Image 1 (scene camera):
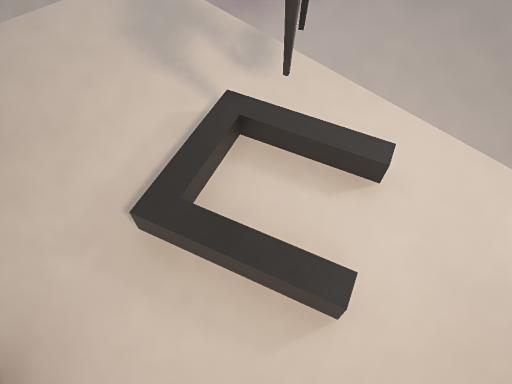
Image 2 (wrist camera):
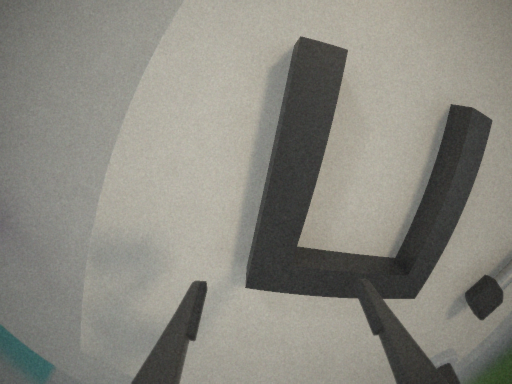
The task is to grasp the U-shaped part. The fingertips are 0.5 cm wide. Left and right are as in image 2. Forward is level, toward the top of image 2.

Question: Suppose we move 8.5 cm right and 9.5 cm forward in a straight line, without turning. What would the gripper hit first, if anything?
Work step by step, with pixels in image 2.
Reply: Path of the gripper's tip: [282, 286] to [497, 63]
Height above the table: 9.3 cm to 9.3 cm
Nothing is in the way.
Answer: Nothing
